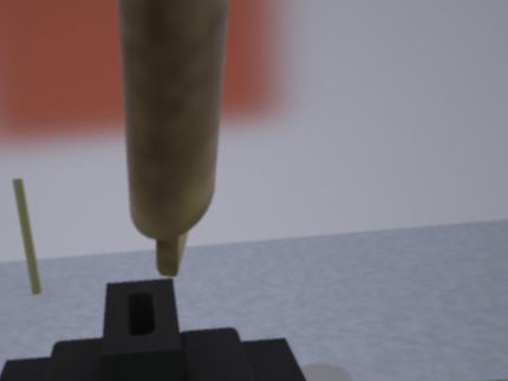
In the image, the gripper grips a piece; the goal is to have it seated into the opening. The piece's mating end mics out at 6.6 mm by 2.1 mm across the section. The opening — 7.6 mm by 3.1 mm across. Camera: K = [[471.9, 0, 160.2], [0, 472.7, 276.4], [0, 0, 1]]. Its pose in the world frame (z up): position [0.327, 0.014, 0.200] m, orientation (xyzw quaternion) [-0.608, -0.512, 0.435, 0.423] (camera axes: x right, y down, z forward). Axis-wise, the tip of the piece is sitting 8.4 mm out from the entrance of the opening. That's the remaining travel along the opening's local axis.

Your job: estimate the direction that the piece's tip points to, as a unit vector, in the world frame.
[-0.46, -0.03, -0.89]
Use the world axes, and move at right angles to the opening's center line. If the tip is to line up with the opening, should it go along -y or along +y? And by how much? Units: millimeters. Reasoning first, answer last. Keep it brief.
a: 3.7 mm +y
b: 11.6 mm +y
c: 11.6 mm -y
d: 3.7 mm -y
Move right ≈ -3.9 mm, along [0.06, 1.00, -0.02]
Move farther from the camera ≈ 2.3 mm, along [-0.94, 0.07, 0.33]
y: -3.9 × 1.0 + 2.3 × 0.07 = -3.7 mm
So: d
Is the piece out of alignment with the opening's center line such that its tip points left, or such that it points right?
left
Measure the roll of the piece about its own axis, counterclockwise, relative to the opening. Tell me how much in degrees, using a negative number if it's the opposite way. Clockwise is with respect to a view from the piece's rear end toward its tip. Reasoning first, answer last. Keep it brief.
Across its tip, its midline runs from [164, 257] to [181, 259]
Matched to the opening, that would run from [164, 258] to [181, 257]
So it's rolled about 15° clockwise
So: -15
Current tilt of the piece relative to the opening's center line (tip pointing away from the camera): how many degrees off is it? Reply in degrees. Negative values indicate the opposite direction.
8
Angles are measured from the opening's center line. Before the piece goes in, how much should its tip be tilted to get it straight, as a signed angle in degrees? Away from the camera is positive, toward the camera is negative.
-8°
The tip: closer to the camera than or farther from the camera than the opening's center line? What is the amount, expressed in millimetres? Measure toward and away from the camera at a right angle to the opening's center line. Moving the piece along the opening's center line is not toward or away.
2.3 mm closer
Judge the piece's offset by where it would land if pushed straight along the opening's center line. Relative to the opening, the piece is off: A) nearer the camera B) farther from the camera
A
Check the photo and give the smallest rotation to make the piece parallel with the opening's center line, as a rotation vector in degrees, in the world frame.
[2, -8, -1]
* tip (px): [172, 258]
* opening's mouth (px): [140, 312]
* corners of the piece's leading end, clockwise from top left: [169, 240], [186, 242], [176, 277], [158, 275]
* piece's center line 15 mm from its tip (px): [174, 109]
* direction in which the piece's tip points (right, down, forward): [0.01, 0.74, 0.67]
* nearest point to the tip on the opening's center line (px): [133, 249]
